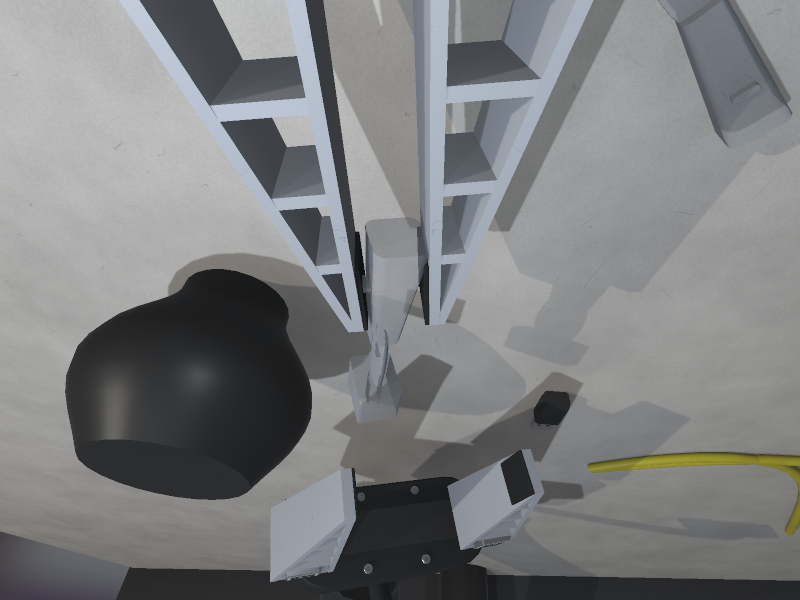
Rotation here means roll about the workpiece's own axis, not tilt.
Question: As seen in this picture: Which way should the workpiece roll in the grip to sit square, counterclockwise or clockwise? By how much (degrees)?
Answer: clockwise, 11°
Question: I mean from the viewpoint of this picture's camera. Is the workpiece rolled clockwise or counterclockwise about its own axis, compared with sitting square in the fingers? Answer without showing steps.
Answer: counterclockwise
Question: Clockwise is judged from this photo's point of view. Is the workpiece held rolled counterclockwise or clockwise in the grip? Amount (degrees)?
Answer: counterclockwise, 11°
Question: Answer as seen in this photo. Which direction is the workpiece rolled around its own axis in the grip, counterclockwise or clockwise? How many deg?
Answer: counterclockwise, 11°
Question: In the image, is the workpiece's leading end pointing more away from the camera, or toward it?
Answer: away
